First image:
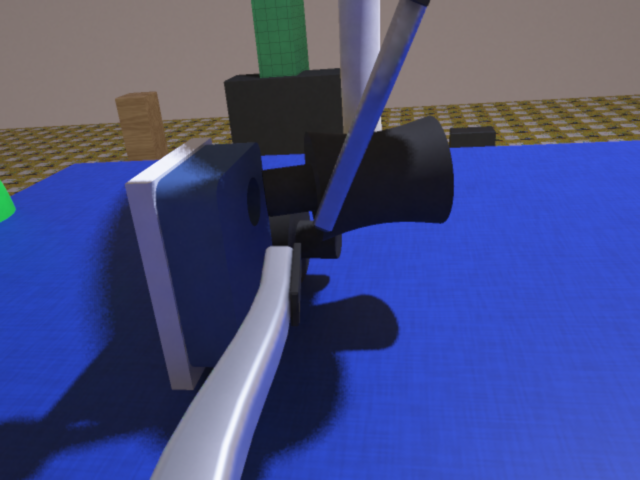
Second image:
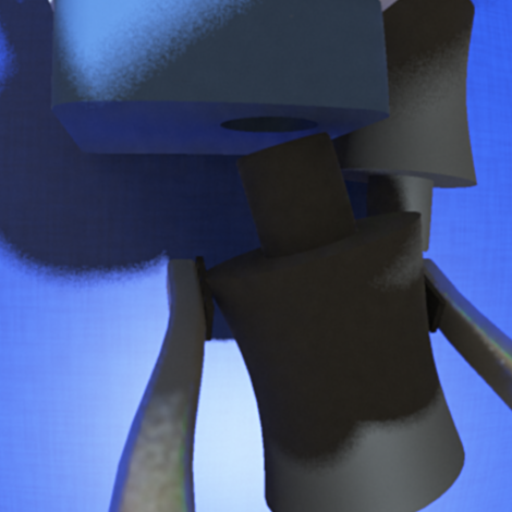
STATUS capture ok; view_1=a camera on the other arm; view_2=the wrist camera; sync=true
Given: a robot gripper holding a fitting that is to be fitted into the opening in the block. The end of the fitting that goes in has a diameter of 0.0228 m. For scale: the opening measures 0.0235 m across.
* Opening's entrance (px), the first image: (254, 201)
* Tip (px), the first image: (265, 193)
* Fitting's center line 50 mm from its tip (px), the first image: (366, 179)
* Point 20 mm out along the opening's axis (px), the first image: (295, 200)
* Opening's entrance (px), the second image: (269, 125)
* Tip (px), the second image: (281, 145)
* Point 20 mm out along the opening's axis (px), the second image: (270, 209)
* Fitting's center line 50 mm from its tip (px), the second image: (338, 350)
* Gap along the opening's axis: 5.3 mm
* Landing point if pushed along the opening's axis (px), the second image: (281, 123)
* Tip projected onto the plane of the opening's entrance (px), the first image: (254, 194)

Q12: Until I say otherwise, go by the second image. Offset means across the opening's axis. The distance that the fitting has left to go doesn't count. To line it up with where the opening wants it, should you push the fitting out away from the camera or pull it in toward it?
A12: Push out

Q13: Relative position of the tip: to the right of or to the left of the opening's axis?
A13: Right

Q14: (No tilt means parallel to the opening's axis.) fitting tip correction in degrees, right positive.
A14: 17
